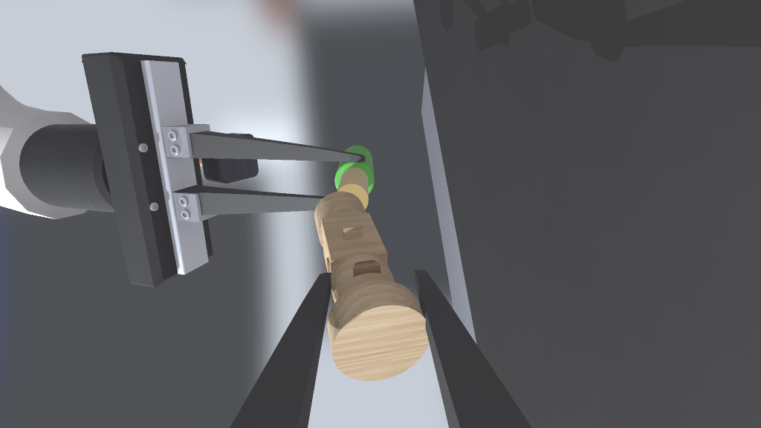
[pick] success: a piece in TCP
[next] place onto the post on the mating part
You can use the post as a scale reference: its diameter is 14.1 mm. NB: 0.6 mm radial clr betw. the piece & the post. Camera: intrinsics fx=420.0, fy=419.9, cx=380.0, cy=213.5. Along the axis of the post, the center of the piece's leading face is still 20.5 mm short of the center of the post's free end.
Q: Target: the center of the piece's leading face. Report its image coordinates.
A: (339, 213)
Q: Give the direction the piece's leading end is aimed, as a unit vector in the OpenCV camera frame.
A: [-0.24, -0.46, 0.85]
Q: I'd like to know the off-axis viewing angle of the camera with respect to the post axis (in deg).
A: 14.7
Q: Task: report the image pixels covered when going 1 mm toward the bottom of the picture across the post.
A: 2.3
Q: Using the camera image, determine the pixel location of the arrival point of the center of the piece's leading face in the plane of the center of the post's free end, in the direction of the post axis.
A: (342, 200)
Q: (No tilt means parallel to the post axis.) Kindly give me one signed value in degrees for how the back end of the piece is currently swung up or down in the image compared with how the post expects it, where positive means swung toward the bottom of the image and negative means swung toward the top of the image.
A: +11.7°
